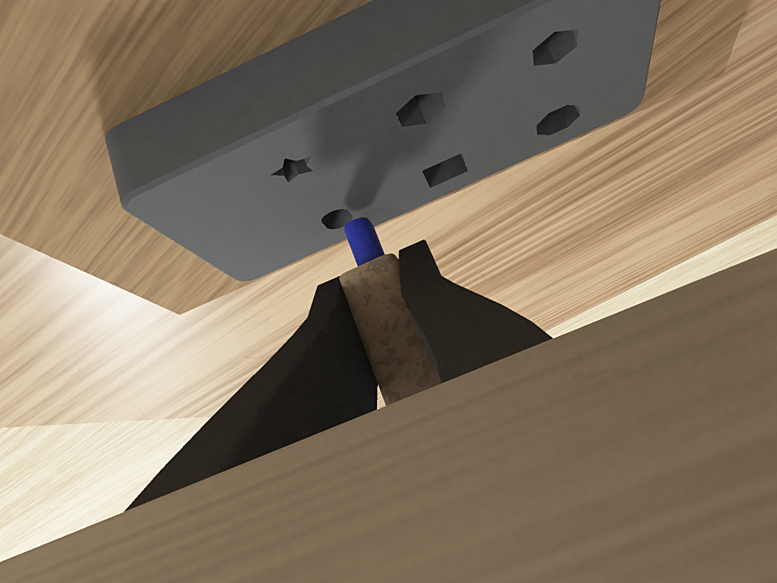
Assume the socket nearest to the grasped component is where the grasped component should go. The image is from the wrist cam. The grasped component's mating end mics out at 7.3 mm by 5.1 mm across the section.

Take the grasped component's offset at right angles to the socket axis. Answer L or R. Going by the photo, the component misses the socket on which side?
R
